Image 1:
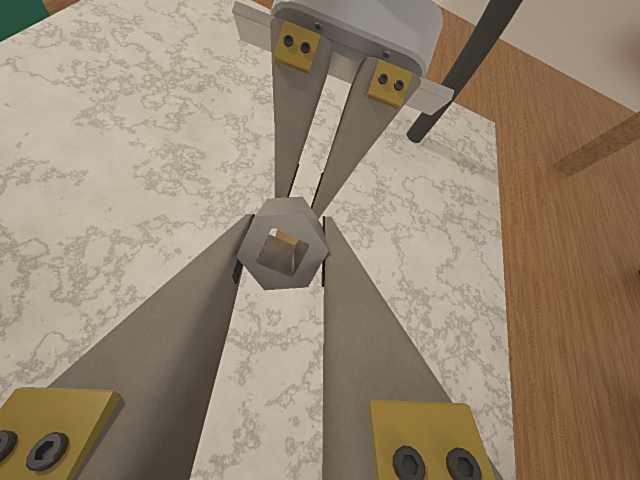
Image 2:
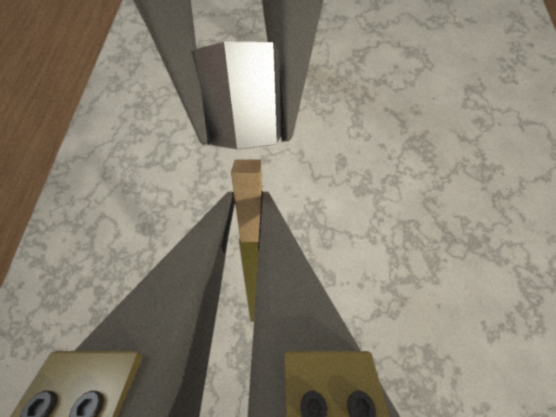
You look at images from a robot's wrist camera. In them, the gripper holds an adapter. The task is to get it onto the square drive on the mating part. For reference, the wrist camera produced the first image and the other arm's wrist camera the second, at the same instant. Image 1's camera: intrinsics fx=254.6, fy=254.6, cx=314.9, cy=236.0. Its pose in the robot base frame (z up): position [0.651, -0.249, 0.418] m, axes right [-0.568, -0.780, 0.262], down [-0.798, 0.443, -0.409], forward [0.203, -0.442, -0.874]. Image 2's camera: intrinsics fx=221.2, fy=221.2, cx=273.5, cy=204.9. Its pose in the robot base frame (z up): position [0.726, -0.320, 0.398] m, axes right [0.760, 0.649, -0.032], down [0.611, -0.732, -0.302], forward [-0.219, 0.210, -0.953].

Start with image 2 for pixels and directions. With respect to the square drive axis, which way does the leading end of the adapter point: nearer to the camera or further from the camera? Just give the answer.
nearer
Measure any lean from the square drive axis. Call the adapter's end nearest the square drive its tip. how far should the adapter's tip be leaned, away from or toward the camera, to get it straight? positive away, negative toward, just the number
+11°
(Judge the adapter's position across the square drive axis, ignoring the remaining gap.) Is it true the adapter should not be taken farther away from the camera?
No
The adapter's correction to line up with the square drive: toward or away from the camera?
Away
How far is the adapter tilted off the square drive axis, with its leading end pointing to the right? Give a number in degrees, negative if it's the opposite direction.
1
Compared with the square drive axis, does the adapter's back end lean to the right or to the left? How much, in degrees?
left, 1 degree
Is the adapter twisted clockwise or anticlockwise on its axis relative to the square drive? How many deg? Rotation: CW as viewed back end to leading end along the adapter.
clockwise, 8 degrees
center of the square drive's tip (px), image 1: [290, 232]
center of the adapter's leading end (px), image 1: [287, 226]
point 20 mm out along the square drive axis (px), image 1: [288, 238]
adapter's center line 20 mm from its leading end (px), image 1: [284, 242]
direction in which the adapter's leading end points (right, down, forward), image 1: [-0.05, -0.32, 0.95]
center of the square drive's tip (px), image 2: [246, 165]
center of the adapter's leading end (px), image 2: [247, 141]
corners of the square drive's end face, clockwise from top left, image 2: [234, 159], [261, 159], [260, 172], [230, 172]
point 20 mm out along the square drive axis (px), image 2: [242, 120]
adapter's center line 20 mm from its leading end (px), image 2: [242, 84]
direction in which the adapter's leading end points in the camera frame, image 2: [0.05, 0.89, 0.46]
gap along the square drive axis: 13.1 mm
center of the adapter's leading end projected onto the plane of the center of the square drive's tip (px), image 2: [250, 169]
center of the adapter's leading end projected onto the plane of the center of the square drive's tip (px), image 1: [289, 224]
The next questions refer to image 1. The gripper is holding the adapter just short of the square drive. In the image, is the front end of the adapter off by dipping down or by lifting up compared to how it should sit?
up
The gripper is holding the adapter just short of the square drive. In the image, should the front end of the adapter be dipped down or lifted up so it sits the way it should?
down
